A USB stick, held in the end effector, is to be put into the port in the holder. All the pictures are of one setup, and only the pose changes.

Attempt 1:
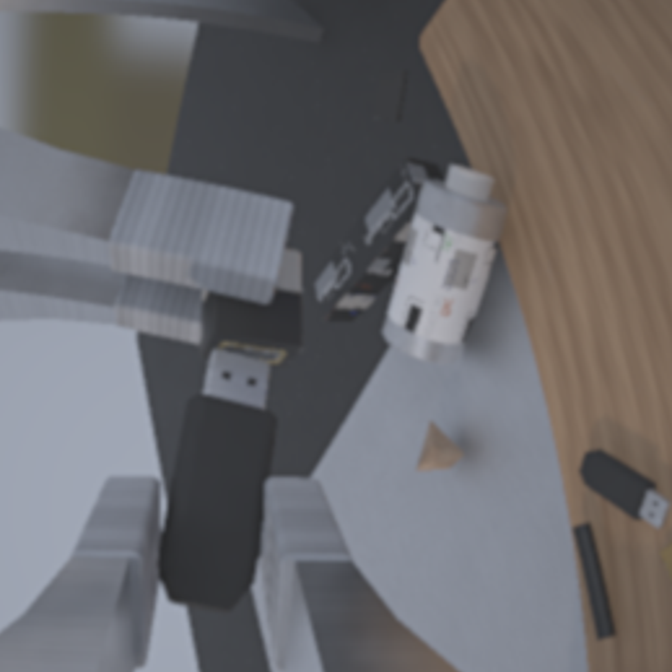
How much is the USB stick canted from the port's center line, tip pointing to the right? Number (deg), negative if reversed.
6.9
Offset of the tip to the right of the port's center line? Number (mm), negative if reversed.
-2
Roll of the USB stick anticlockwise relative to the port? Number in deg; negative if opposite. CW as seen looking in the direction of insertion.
0.9
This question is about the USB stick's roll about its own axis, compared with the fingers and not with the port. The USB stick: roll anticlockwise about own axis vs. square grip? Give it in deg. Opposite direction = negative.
-13.2

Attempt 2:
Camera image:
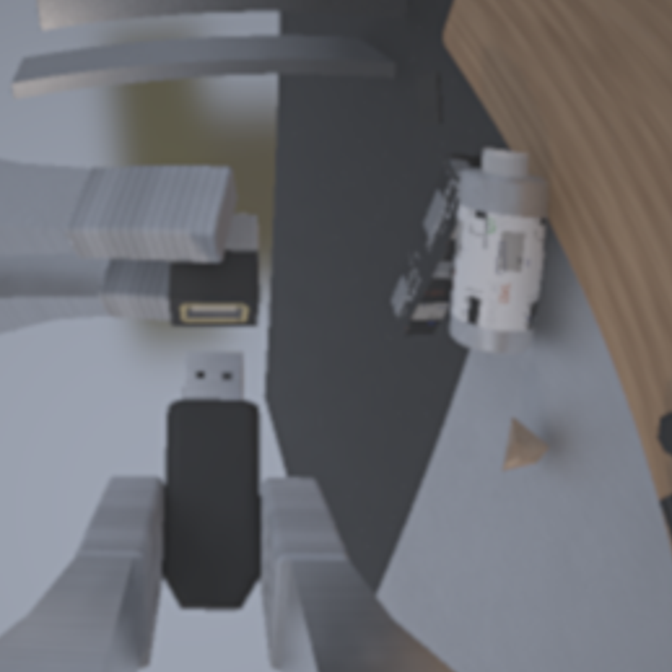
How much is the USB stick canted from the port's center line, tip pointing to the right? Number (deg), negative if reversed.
0.0
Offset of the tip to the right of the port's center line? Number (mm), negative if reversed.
0
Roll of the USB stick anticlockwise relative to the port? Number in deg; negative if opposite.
0.0
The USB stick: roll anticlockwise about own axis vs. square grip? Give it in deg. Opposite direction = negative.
0.0

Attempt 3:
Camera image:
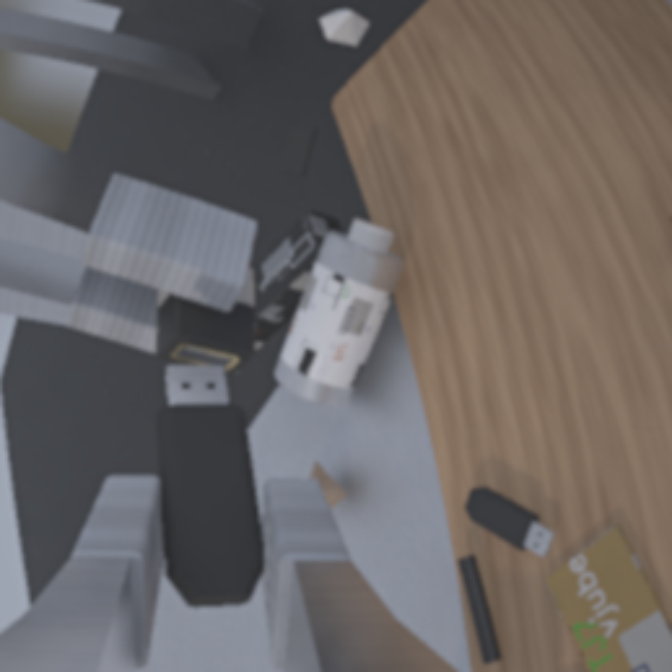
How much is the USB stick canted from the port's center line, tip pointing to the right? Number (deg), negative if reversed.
-5.9
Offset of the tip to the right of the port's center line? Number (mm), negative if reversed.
-2
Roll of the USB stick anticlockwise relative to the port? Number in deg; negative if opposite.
18.8
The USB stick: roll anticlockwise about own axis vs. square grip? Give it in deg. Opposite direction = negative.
-7.3
